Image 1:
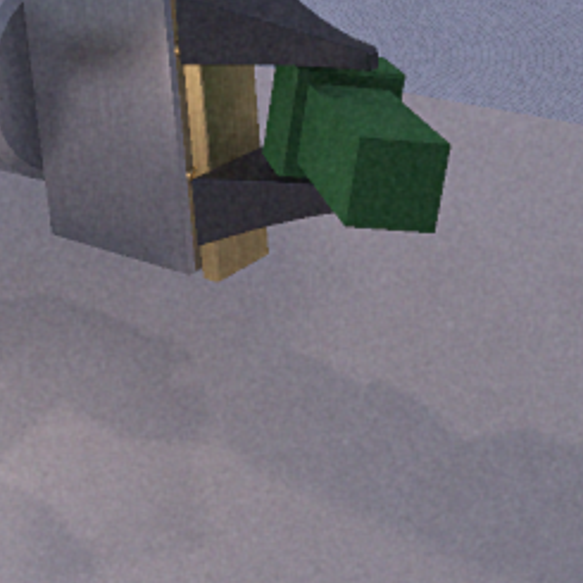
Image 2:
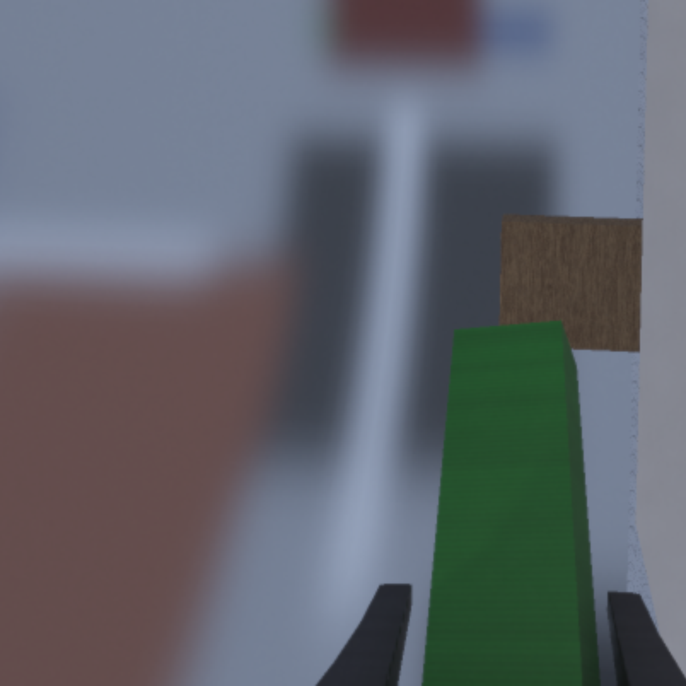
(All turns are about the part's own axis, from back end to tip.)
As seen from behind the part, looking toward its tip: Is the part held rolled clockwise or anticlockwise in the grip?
anticlockwise
